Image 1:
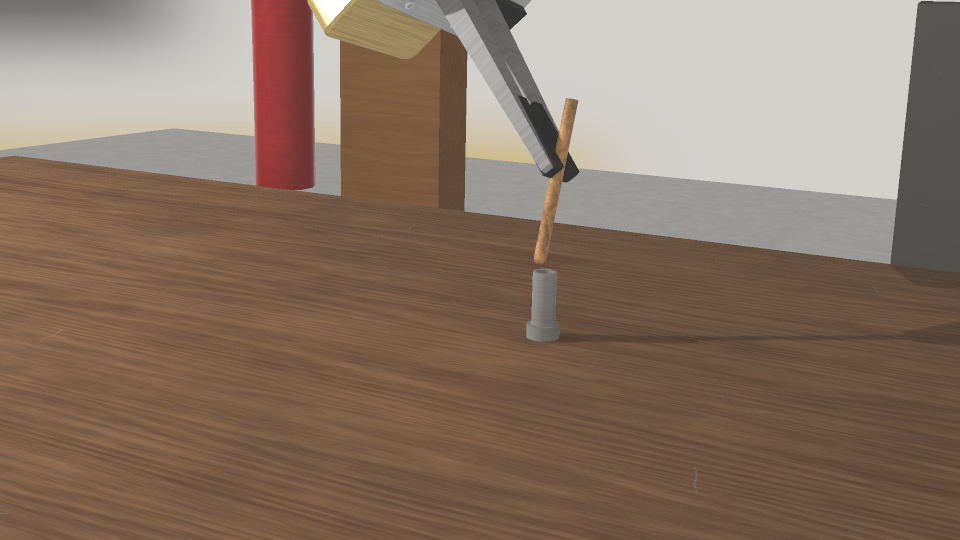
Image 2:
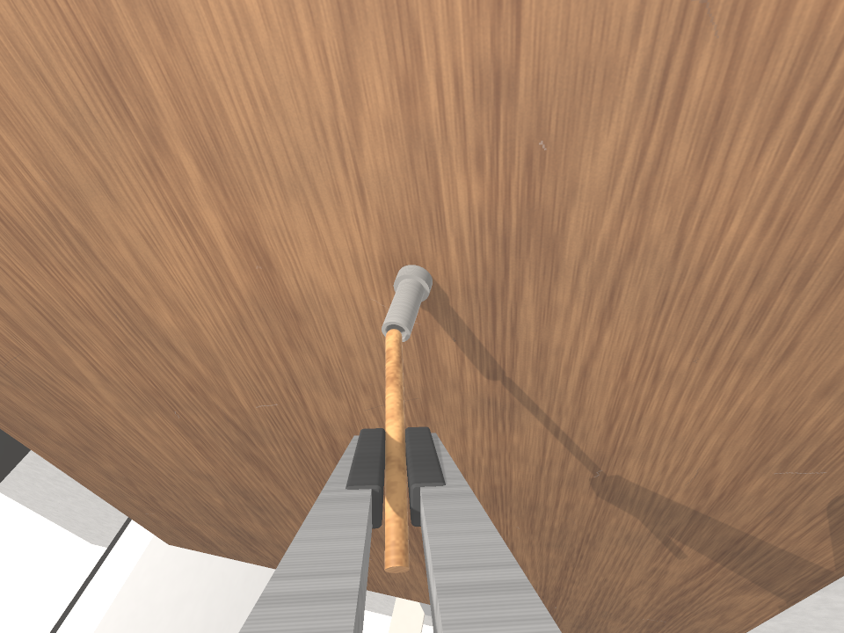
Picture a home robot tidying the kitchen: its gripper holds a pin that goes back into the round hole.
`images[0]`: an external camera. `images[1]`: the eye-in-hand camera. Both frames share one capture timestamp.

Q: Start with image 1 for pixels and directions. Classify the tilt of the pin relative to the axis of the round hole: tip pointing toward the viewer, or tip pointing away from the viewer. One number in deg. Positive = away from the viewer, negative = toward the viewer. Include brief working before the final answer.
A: If it were straight, the pin would be seen about 77° from end-on
It's seen about 90° from end-on
Its back end leans 90 - 77 = 13° away from the viewer, so its tip points toward the viewer
Answer: -13

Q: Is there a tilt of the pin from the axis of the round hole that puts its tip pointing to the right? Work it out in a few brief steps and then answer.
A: Tip at (538, 264)
50 mm back along its center line: (561, 151)
If it were straight, that would be at (542, 149)
The difference has a component of 19.0 px to the right
At about 2.33 px/mm, that's 19.0 / 2.33 = 8.2 mm
Its back end leans asin(8.2 / 50) = 9° that way, so its tip points to the left
Answer: No

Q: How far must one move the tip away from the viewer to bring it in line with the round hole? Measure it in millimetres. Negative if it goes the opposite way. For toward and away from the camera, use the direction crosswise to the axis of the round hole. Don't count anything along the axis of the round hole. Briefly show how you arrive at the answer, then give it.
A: Image 1: tip at (538, 264), round hole at (544, 271)
Image 2: tip at (393, 331), round hole at (395, 332)
Let g be the gap along the axis, d the offset away from image 1's camera, and s the offset to the right in image 1
s ≈ -2.7 mm
In image 1 it looks 3.0 mm out along the axis: 0.97 g + 0.23 d = 3.0
In image 2 it looks -0.1 mm out along the axis: 0.76 g - 0.49 d + 0.43 s = -0.1
Solving: g = 2.6 mm, d = 1.9 mm
Answer: -1.9

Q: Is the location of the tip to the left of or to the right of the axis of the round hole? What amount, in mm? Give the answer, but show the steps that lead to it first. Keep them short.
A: Tip at (538, 264), round hole at (544, 271)
Gap along the axis ≈ 2.7 mm
Pushed straight in, it lands at (538, 270)
Its miss has a component of 6.3 px to the left
Scale that way ≈ 2.3 px/mm
Offset = 6.3 / 2.3 = 2.7 mm
Answer: Left, 2.7 mm

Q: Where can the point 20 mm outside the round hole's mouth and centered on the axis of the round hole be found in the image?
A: (546, 226)

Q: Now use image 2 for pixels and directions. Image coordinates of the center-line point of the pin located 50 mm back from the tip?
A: (395, 471)

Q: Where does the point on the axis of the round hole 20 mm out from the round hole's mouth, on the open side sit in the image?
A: (379, 376)

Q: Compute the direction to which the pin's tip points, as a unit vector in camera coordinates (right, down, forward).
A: [-0.06, -0.72, 0.69]

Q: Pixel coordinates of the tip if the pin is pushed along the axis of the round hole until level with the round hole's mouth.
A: (395, 325)
